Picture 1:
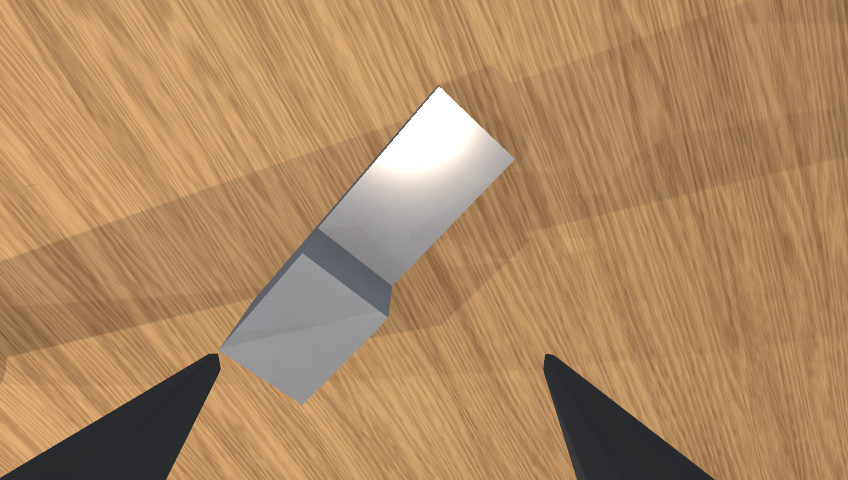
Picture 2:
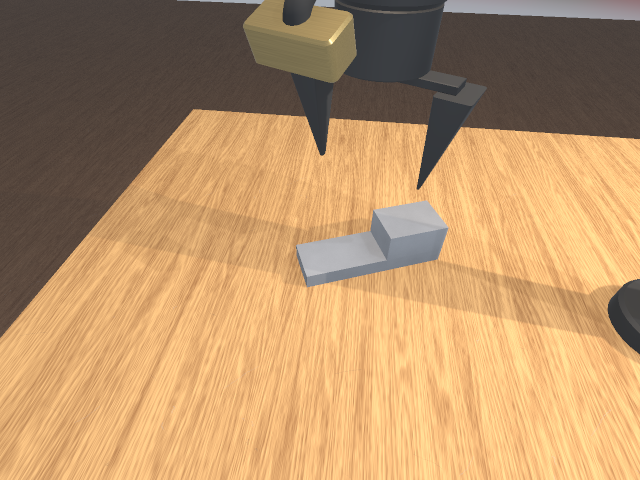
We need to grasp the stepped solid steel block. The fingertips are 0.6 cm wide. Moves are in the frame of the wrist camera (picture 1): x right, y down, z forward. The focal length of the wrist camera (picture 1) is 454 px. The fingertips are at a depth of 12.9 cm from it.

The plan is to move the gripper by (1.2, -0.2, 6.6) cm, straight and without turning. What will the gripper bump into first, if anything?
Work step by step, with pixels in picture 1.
Path of the gripper's tip: (382, 361) to (424, 315)
Height above the table: 10.2 cm to 3.9 cm
After 6.1 cm, a finger hits the stepped solid steel block at (310, 322).
Answer: The stepped solid steel block
